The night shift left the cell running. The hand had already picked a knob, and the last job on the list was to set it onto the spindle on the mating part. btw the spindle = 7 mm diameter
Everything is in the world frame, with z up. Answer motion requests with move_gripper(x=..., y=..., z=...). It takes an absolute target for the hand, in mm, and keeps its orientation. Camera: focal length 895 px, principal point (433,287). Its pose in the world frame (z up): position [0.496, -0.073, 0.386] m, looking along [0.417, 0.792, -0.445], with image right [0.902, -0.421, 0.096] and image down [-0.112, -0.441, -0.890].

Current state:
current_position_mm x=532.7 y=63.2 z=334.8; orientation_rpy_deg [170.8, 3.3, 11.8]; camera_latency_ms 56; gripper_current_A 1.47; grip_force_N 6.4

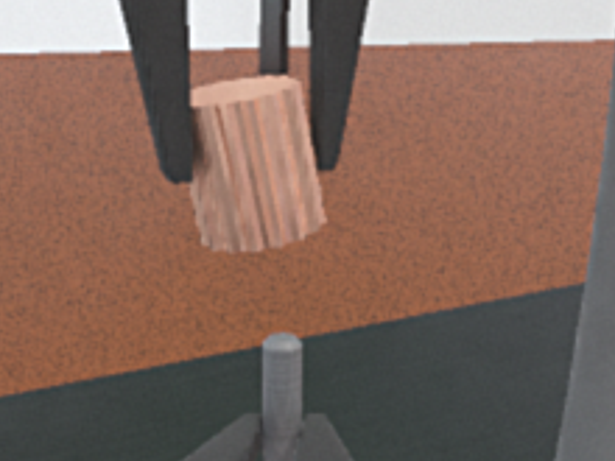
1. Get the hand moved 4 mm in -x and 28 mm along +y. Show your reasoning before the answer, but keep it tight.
Now at x=532.7 y=63.2 z=334.8
Move by x=-4.0 y=28.0 z=0.0
x: 532.7 - 4.0 = 528.7
y: 63.2 + 28.0 = 91.2
z: 334.8 + 0.0 = 334.8
=> move_gripper(x=528.7, y=91.2, z=334.8)
